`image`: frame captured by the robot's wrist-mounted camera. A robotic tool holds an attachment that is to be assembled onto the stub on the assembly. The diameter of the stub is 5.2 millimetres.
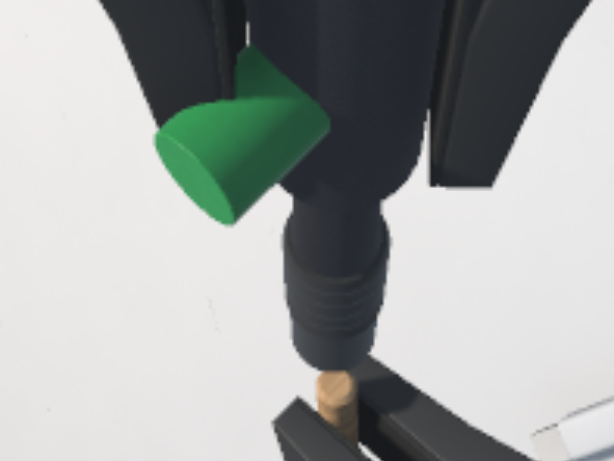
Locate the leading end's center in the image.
(333, 332)
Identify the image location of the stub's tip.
(336, 384)
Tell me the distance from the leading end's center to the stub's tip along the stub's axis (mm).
13 mm
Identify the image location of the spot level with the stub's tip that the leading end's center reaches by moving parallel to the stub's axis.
(336, 376)
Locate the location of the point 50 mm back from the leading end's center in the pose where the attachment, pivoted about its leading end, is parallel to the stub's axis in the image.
(316, 75)
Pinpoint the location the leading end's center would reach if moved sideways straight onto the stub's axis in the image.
(333, 342)
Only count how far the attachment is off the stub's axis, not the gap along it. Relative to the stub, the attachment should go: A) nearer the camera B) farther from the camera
A
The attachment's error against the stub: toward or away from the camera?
Away
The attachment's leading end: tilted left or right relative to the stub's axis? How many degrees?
Left, 2.1 degrees
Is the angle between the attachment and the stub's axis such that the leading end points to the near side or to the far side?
Far side
